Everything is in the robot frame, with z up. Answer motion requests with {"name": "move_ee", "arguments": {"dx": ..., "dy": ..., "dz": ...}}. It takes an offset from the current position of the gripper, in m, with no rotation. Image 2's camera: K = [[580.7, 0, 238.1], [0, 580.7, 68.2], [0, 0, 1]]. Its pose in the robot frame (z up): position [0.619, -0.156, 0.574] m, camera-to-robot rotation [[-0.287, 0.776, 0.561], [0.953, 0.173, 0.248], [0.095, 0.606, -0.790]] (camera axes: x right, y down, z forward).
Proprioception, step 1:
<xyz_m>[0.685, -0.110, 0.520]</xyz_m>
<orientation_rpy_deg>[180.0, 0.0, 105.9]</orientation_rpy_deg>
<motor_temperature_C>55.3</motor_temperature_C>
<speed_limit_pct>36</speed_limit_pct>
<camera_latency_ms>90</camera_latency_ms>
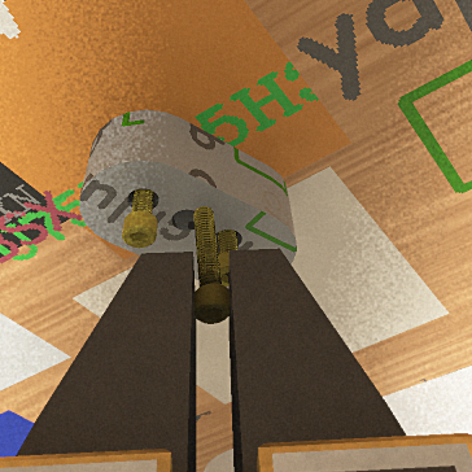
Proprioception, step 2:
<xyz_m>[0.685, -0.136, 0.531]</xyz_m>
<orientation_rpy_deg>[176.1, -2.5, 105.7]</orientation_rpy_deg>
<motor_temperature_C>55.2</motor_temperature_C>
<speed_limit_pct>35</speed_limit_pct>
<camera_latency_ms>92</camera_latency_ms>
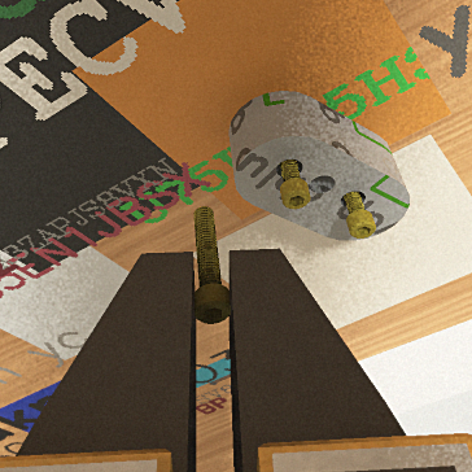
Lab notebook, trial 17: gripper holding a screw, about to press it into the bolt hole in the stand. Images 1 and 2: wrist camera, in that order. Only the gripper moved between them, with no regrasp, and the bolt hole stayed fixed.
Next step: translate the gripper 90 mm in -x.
{"name": "move_ee", "arguments": {"dx": -0.090, "dy": 0.000, "dz": 0.000}}
